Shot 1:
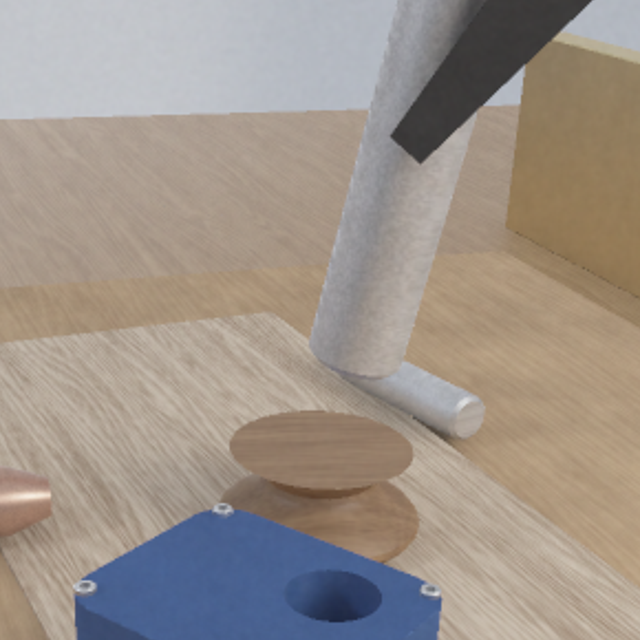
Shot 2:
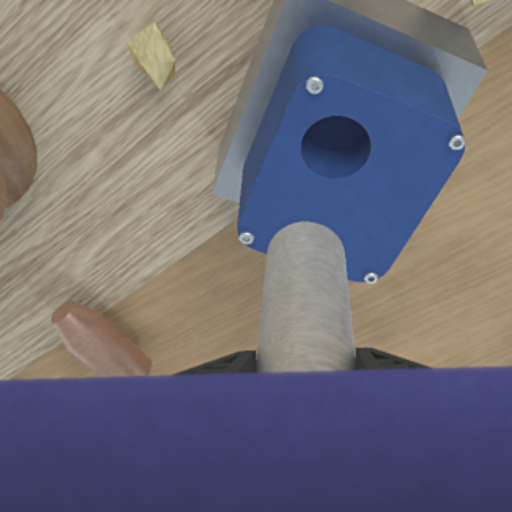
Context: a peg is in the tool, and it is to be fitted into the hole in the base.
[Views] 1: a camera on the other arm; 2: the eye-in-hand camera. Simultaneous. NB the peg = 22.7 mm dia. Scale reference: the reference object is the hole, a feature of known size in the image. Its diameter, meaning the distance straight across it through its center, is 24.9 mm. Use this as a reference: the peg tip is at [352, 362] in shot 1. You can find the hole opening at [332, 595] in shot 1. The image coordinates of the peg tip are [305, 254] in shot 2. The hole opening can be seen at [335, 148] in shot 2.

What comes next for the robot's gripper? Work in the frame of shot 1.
Swing the peg's back end 11° left, pivoting on its tip. Shift the peg 1.0 mm left and 11.1 mm towards the camera. Then push it straight in.
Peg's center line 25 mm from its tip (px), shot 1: [380, 263]
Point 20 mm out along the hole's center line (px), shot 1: [337, 525]
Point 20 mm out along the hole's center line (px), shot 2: [338, 179]
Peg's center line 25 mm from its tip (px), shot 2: [305, 298]
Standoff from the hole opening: 58.3 mm
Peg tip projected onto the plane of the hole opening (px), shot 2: [304, 150]
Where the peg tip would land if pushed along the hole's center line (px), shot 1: [338, 572]
